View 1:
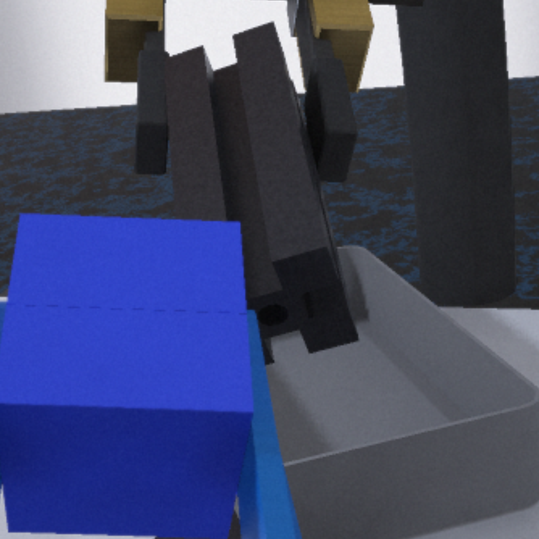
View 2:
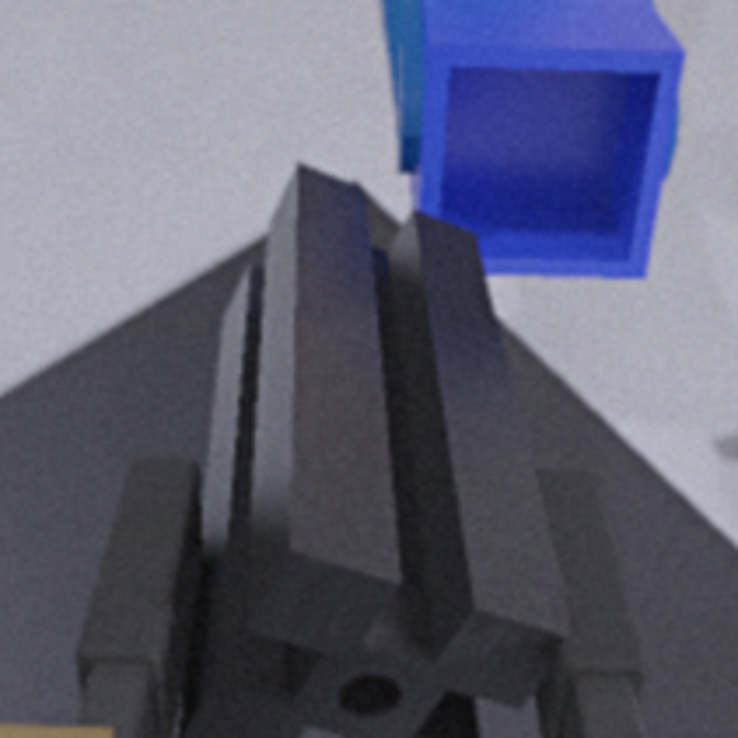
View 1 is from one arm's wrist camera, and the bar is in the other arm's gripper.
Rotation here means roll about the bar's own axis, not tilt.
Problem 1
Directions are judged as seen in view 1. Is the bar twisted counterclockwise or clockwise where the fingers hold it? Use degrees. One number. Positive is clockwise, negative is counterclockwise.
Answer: -23
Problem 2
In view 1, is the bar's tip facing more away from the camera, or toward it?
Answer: Toward
